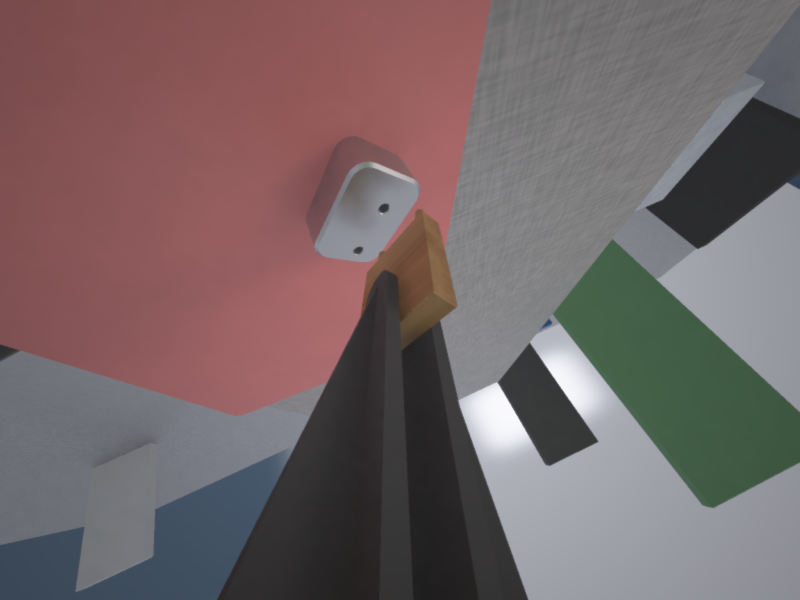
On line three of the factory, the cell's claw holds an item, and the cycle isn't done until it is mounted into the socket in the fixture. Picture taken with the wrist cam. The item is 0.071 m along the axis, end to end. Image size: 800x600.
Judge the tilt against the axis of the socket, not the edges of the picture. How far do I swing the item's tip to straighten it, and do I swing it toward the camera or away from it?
24°, toward the camera

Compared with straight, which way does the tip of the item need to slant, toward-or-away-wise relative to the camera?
Toward the camera

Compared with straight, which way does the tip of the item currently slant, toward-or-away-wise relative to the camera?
Away from the camera

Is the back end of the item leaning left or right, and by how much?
Left, 15°

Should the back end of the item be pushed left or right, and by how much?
Right, 15°

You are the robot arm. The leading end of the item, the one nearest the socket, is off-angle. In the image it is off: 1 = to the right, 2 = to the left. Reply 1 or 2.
1

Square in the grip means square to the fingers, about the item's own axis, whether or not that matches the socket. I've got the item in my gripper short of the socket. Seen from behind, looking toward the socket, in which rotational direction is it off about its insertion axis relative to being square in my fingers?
Clockwise

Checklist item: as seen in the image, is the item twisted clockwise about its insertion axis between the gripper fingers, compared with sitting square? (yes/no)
Yes

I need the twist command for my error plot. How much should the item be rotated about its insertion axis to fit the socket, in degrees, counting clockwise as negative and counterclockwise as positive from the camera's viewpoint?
8°

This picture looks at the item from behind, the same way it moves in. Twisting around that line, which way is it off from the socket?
Clockwise.

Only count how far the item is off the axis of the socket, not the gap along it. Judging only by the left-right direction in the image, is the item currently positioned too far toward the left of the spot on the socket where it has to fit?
No
